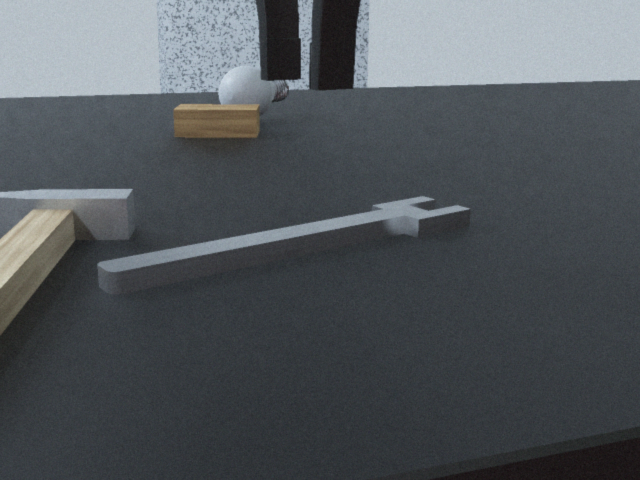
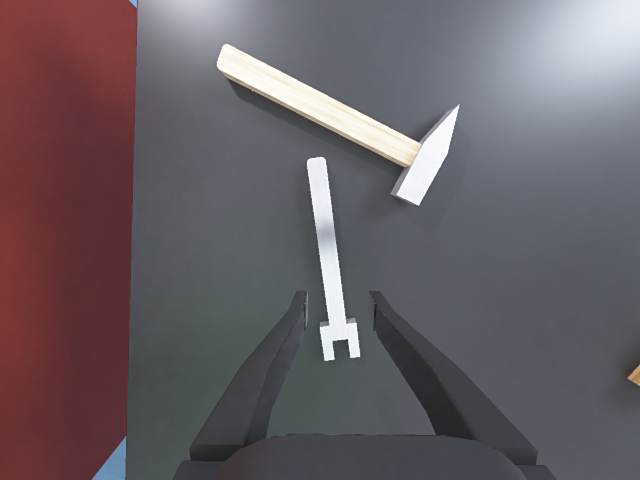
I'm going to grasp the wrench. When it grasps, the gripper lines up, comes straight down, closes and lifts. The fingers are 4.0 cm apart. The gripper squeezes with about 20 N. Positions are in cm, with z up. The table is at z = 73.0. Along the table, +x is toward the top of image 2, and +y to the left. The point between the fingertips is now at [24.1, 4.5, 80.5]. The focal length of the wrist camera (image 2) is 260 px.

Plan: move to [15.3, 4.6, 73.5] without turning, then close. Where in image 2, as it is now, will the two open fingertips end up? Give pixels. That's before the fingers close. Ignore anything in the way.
[311, 353] and [352, 354]

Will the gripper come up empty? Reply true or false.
true

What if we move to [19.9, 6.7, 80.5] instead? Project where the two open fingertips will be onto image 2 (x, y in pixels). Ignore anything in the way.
[277, 358] and [335, 359]

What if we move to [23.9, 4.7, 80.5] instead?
[305, 305] and [365, 305]

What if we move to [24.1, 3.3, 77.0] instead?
[325, 283] and [375, 283]

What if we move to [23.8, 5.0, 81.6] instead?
[299, 314] and [363, 315]

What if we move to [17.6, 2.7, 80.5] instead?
[334, 387] and [390, 387]

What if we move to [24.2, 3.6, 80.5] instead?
[321, 302] and [382, 302]

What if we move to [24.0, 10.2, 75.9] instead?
[243, 279] and [291, 279]

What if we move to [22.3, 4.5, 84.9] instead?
[303, 373] and [381, 374]
